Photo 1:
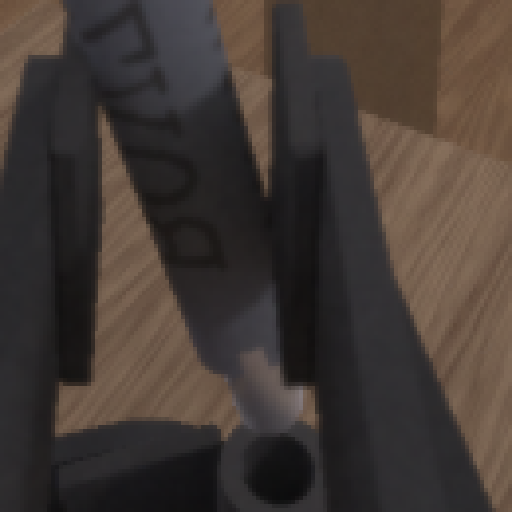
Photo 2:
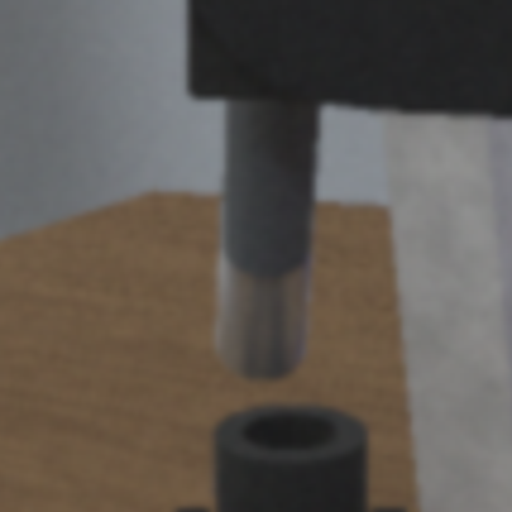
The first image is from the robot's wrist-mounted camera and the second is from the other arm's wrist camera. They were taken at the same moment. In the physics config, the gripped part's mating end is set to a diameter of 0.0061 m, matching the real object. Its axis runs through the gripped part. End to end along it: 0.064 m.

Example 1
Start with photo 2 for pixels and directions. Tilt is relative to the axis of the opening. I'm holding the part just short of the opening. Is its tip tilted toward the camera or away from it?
Away from the camera.

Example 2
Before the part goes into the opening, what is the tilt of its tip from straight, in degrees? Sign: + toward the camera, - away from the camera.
-14°

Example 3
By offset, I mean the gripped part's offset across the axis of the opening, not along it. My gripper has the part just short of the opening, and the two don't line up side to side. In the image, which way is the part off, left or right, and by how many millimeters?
Left, 2.0 mm

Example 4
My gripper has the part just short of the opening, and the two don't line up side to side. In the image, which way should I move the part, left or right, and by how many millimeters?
Right, 2.0 mm

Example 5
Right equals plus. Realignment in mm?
2.0 mm

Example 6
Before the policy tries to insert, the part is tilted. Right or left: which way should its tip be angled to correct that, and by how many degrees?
Right, 3 degrees
